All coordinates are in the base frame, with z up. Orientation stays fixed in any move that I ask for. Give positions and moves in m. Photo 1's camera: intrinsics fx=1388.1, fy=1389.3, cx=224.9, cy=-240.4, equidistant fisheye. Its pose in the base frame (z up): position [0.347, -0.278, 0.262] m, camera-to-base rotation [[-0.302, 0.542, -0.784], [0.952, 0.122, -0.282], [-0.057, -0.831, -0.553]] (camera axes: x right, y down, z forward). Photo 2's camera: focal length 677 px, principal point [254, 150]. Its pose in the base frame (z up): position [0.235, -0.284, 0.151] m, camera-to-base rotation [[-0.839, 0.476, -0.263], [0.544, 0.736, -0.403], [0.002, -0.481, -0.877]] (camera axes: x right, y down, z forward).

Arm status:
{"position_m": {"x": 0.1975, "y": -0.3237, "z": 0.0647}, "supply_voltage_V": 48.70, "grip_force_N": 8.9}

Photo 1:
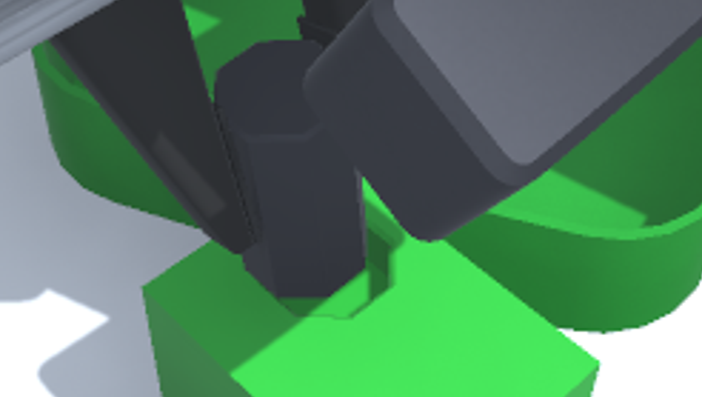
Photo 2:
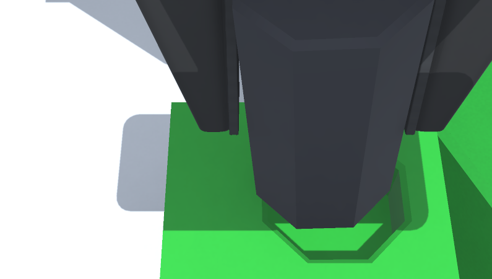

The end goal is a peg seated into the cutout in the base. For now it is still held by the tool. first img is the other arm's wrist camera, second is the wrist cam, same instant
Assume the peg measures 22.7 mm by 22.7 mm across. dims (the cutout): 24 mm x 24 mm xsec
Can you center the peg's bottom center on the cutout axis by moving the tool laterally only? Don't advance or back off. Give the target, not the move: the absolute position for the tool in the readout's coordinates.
{"x": 0.1968, "y": -0.3199, "z": 0.0647}
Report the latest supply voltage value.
48.70 V
